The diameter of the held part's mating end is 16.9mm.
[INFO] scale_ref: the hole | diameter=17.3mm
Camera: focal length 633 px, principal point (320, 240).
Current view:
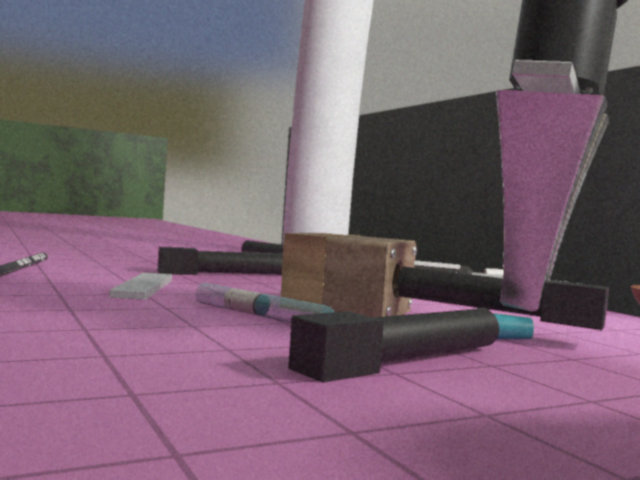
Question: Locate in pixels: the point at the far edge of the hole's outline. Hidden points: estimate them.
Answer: (403, 279)
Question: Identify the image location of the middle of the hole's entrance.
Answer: (398, 279)
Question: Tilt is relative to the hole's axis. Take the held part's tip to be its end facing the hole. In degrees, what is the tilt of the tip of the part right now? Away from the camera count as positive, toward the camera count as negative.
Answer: +2°
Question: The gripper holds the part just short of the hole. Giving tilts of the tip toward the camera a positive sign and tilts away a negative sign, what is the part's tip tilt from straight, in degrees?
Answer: -2°
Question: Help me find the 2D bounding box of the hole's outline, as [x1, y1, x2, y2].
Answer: [393, 263, 403, 295]
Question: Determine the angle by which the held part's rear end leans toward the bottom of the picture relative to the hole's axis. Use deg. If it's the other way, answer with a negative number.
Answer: 1
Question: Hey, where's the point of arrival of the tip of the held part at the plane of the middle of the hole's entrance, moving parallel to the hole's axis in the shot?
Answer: (398, 281)
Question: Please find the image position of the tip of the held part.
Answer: (403, 281)
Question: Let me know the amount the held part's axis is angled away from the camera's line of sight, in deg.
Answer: 71
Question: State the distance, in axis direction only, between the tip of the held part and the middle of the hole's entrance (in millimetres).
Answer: 2.7
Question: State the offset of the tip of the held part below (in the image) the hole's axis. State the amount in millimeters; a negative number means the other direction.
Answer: 1.0
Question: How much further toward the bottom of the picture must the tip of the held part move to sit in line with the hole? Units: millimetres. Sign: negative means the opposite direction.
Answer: -1.0
